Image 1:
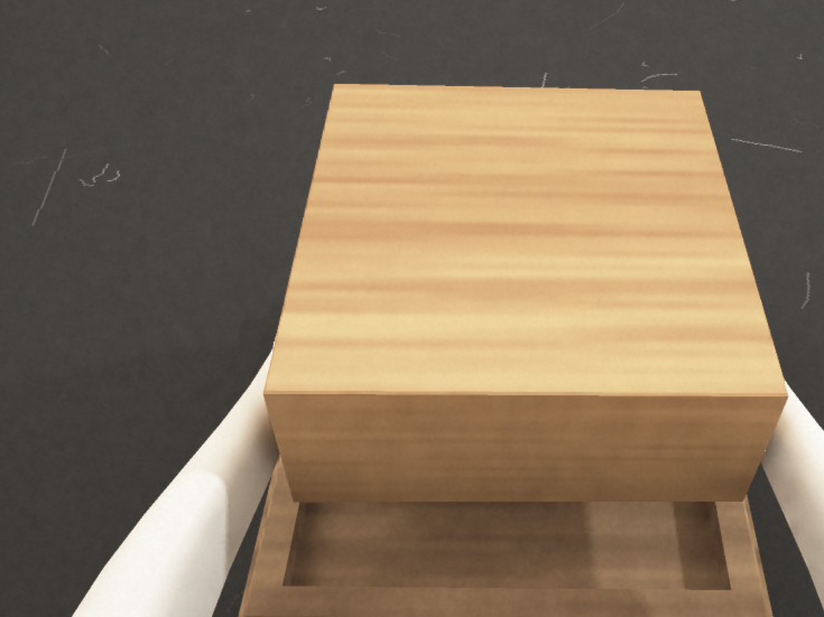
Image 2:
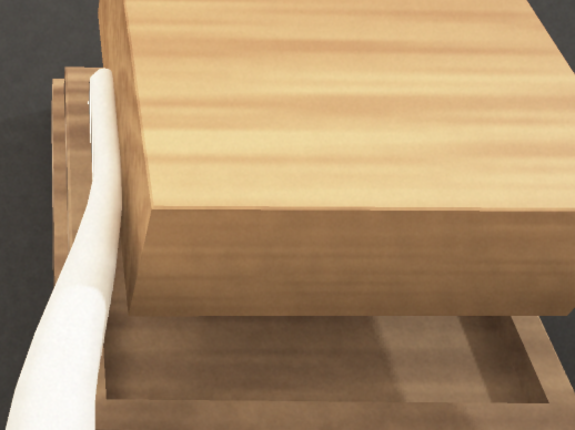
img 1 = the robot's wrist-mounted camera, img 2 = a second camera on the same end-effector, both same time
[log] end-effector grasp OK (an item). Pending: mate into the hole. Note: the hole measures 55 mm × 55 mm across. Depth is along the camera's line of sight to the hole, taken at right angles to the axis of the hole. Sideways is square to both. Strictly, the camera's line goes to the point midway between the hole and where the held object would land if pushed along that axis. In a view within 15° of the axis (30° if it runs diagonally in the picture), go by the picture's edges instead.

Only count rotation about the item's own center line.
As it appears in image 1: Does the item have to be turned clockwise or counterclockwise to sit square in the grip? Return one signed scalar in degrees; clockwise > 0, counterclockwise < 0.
1
